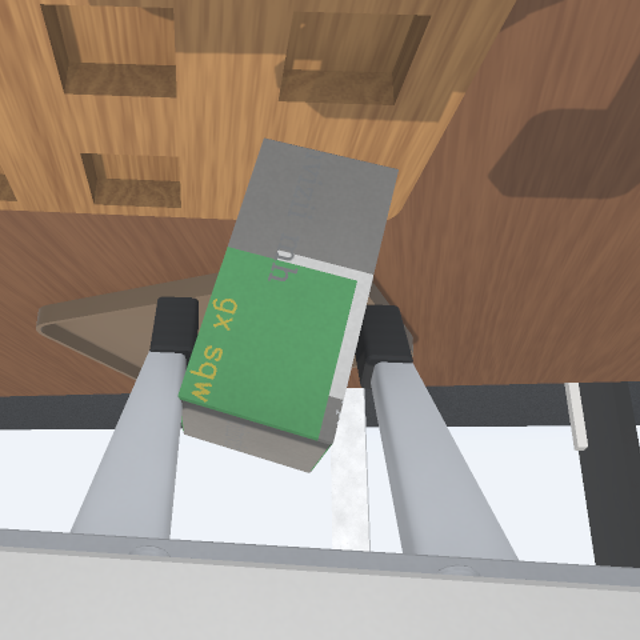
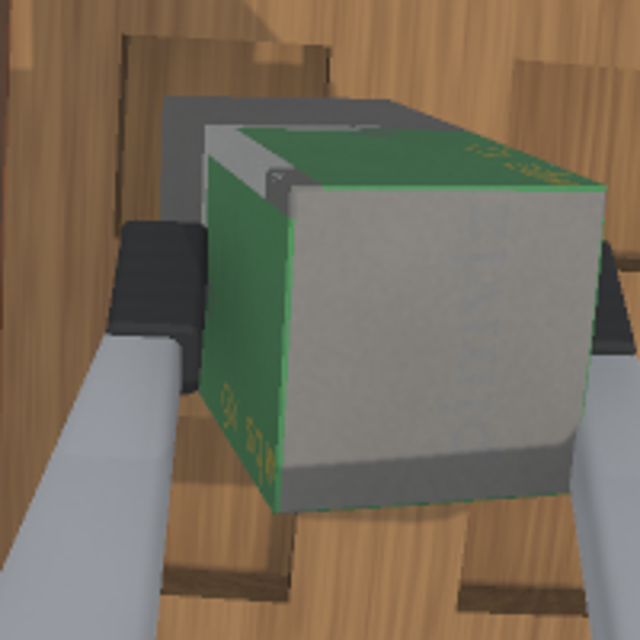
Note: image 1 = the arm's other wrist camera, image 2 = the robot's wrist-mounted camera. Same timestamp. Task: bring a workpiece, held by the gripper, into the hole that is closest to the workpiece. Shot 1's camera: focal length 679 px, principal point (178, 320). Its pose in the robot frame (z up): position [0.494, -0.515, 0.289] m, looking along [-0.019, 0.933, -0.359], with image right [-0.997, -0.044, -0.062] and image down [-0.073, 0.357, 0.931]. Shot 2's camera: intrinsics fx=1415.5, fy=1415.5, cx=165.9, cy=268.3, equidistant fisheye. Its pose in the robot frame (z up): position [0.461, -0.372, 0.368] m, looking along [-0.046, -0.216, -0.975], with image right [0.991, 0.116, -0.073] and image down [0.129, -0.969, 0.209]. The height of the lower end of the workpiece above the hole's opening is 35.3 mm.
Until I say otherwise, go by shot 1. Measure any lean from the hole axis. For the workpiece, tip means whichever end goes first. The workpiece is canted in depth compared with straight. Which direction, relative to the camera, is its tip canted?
Away from the camera
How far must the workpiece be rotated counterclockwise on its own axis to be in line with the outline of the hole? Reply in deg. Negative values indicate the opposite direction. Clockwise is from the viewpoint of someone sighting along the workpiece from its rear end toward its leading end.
-1
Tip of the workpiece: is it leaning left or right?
Right.
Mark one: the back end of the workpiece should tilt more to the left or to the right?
right
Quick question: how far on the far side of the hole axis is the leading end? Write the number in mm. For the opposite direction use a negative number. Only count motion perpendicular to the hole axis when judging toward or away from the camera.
-4
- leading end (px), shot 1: (320, 190)
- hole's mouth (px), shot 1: (347, 62)
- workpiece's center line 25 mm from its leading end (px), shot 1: (289, 298)
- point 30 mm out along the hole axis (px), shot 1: (351, 177)
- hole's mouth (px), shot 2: (220, 143)
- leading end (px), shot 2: (272, 210)
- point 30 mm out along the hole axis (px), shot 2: (211, 175)
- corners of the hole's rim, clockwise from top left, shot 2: (122, 34), (331, 46), (317, 251), (113, 238)
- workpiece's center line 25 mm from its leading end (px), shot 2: (337, 264)
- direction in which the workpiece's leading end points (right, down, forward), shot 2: [-0.18, -0.24, 0.96]
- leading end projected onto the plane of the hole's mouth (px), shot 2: (271, 166)
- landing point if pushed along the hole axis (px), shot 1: (318, 52)
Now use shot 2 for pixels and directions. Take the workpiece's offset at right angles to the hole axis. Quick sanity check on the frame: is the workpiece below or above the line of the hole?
Below
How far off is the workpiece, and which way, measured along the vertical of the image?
3 mm toward the bottom
